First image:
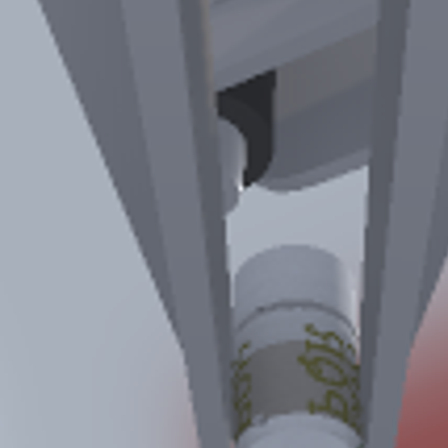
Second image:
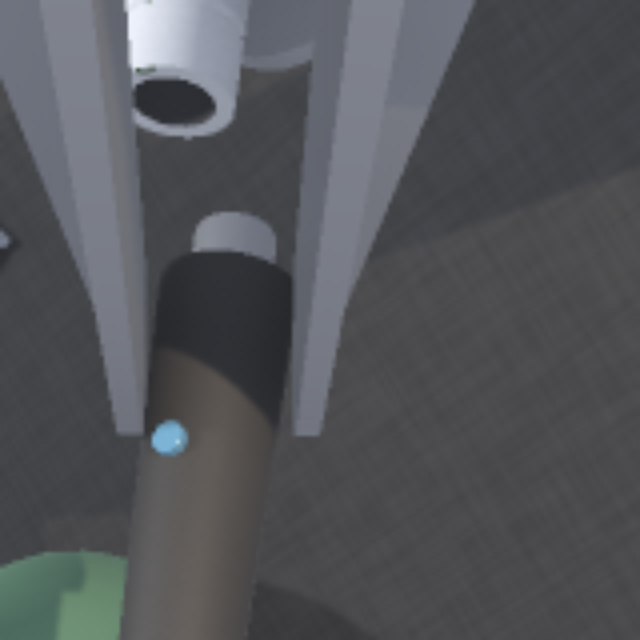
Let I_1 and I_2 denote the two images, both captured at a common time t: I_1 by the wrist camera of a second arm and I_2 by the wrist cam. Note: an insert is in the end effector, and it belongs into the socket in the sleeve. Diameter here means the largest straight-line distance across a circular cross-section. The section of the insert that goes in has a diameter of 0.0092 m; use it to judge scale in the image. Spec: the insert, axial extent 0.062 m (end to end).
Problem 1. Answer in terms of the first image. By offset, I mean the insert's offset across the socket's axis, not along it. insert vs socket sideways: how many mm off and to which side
10.0 mm, left

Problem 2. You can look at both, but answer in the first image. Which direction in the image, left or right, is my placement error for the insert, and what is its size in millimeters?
Left, 10.0 mm

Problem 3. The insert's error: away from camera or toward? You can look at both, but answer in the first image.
Toward the camera.

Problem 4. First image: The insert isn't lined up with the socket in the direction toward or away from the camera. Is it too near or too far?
Too near
